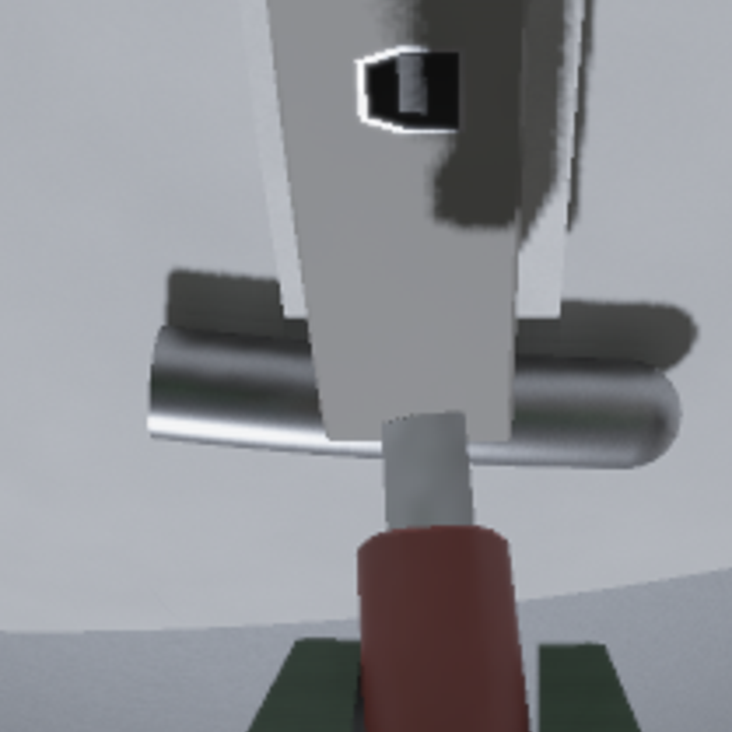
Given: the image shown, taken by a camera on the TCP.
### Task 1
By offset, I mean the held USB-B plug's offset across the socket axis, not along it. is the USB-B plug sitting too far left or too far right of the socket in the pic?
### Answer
too far right

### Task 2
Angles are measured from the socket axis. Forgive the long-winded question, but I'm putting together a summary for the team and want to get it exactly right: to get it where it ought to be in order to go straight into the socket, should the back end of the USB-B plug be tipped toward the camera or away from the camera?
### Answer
Toward

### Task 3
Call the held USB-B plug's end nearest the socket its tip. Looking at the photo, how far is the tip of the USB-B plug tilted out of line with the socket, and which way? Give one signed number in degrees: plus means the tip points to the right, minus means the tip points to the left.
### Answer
-4°

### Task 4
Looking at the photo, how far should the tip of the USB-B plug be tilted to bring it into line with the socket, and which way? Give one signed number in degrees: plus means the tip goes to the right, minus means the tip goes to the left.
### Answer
4°

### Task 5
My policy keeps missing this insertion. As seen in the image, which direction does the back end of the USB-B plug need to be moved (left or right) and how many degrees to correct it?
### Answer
Left, 4 degrees

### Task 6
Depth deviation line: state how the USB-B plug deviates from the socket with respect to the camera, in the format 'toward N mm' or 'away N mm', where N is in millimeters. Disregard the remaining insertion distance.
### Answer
away 26.0 mm

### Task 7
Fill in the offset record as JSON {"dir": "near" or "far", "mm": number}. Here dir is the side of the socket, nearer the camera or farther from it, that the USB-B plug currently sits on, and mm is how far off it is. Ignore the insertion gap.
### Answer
{"dir": "far", "mm": 26.0}
